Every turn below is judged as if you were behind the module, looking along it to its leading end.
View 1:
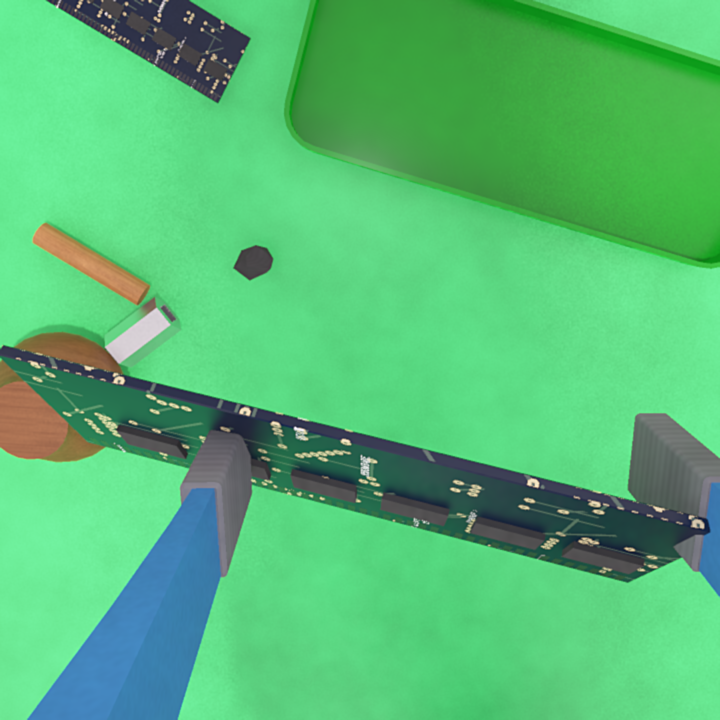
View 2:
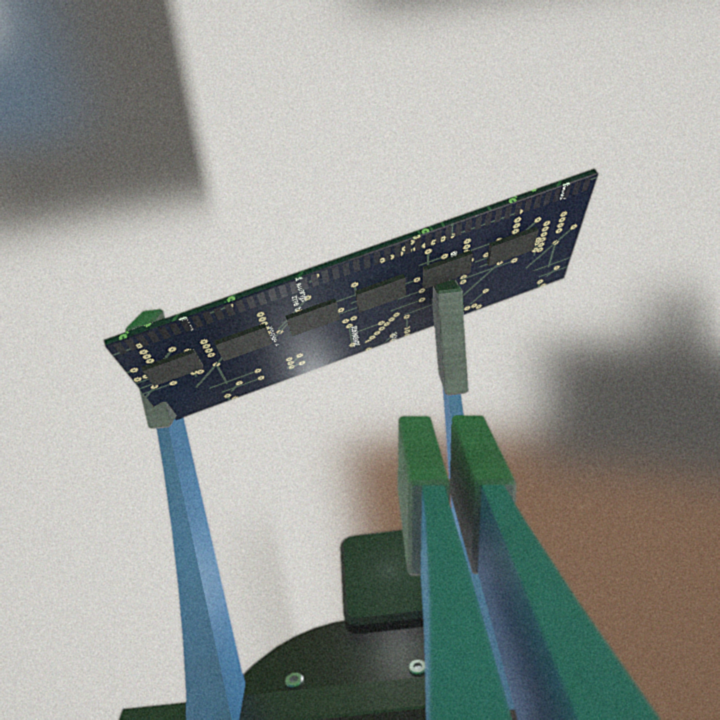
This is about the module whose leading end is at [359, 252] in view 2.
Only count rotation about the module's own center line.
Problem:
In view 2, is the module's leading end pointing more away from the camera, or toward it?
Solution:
Toward
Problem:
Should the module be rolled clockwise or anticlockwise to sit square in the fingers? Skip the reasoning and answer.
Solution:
Anticlockwise
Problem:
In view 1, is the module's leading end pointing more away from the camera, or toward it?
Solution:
Away
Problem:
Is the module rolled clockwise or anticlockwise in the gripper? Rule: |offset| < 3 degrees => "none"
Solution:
Clockwise
